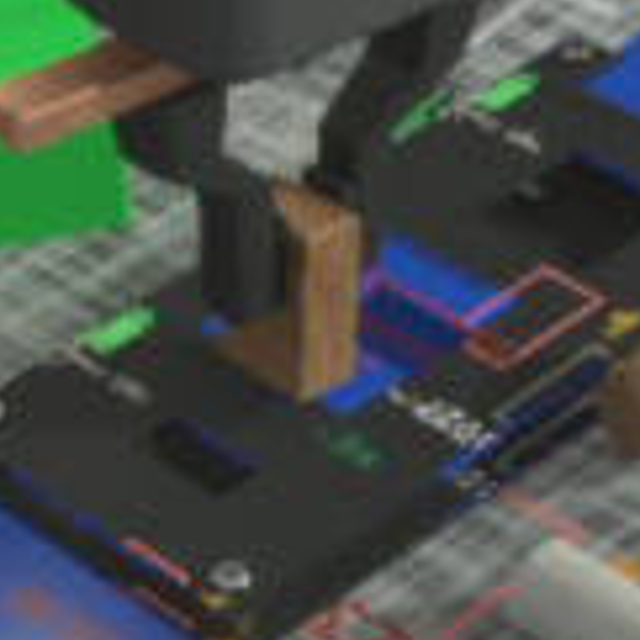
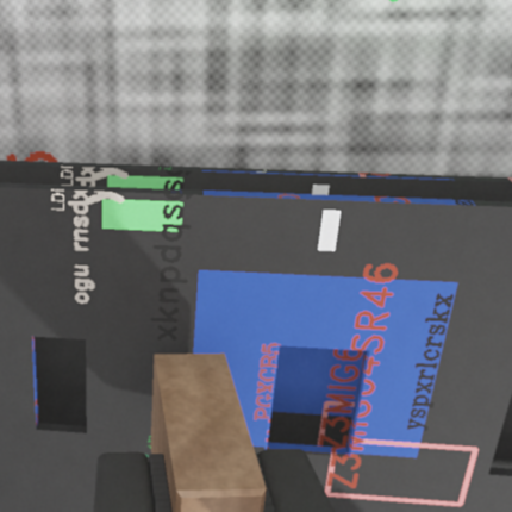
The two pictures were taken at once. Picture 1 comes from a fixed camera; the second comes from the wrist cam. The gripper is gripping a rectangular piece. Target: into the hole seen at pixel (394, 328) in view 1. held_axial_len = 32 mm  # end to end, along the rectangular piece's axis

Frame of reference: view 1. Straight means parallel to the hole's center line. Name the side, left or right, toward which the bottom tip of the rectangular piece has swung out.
left
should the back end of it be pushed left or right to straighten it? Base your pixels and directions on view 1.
left
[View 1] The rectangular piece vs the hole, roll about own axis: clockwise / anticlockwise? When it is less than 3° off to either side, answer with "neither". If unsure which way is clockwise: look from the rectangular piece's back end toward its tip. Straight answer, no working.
neither
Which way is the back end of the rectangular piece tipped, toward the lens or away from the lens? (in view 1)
Away from the lens
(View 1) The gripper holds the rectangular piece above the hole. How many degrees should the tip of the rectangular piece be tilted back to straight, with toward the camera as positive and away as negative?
-4.6°
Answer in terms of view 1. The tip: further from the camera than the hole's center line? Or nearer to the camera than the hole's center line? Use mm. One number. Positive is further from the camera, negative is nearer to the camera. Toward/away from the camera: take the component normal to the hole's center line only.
-13.3
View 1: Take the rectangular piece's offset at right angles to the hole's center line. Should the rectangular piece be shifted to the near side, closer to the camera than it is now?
No
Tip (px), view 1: x=286, y=367
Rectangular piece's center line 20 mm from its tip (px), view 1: x=289, y=265
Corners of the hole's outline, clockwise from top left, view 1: x=317, y=320, x=378, y=281, x=471, y=335, x=410, y=376
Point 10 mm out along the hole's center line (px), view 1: x=390, y=281
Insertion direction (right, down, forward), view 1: [0.06, 0.70, 0.71]
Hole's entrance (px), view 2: x=315, y=402
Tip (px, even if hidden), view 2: x=186, y=398
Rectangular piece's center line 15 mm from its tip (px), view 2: x=198, y=460
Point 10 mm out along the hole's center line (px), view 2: x=324, y=441
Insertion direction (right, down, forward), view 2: [0.11, -0.43, 0.90]
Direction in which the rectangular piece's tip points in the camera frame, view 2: [-0.02, -0.44, 0.90]
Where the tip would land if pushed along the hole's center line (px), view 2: x=185, y=385
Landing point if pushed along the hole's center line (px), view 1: x=288, y=386
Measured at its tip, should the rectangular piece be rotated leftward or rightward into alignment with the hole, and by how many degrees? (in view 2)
Rightward, 7.4°
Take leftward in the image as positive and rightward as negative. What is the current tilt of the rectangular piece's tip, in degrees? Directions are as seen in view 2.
7.4°
